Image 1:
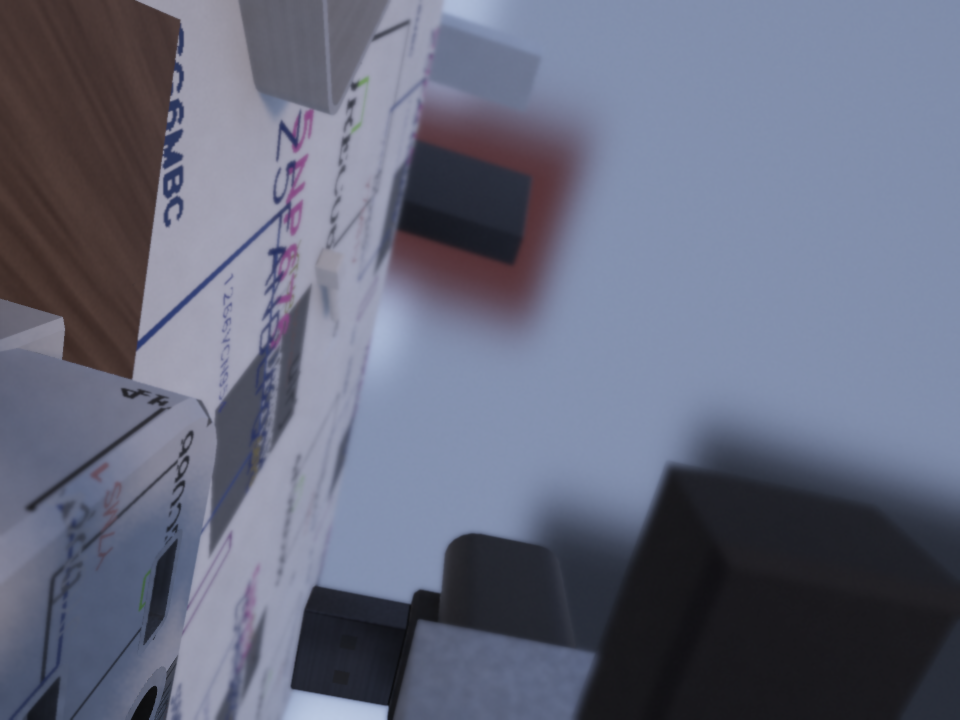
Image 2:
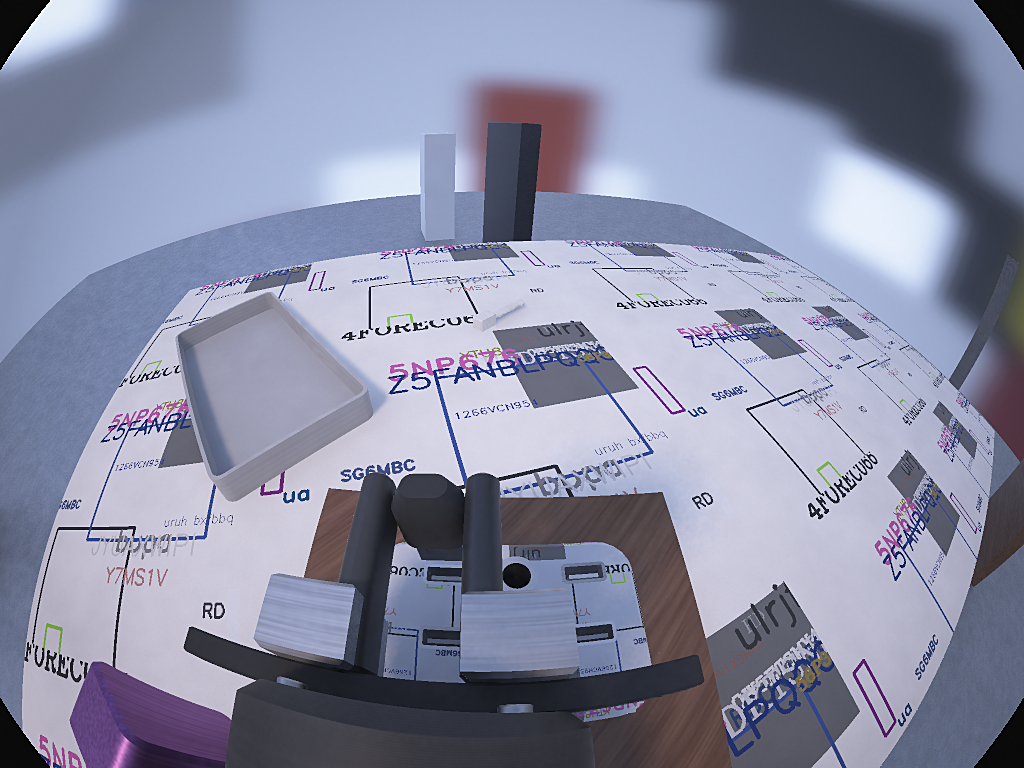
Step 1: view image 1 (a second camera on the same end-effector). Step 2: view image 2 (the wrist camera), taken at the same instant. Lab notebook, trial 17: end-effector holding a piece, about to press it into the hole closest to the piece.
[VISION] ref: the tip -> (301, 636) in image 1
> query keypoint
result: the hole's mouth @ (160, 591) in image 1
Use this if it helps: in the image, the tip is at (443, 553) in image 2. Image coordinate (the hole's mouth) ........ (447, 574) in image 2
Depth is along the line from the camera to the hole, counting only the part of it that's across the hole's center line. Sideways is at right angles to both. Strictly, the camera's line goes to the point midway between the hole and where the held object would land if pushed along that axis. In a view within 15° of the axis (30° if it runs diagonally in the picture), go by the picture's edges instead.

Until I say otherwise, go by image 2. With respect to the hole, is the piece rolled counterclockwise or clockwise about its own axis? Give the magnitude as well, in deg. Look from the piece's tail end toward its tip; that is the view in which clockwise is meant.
0 degrees
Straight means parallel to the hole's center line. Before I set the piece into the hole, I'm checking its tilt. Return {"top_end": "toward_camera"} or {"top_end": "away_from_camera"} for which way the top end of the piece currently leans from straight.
{"top_end": "away_from_camera"}
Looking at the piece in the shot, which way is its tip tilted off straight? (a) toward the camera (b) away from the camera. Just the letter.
a
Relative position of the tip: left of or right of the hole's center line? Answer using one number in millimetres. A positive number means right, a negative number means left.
0
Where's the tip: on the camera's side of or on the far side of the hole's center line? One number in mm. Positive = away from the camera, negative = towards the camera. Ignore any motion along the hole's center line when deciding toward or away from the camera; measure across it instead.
-1
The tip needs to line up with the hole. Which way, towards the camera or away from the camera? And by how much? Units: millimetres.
Away, 1 mm
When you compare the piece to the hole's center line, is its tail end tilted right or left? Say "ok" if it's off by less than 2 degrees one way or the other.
Left
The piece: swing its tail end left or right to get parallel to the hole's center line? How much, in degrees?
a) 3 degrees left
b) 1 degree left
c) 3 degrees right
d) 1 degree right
c
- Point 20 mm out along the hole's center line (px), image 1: (324, 635)
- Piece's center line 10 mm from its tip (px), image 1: (383, 652)
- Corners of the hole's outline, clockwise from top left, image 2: (427, 566), (467, 568), (467, 582), (426, 580)
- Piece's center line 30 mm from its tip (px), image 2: (423, 488)
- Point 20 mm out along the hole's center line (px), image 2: (441, 547)
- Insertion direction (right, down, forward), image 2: [-0.07, 0.77, 0.63]
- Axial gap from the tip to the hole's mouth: 17 mm
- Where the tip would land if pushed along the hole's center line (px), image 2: (448, 576)
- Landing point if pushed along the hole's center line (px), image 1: (157, 598)
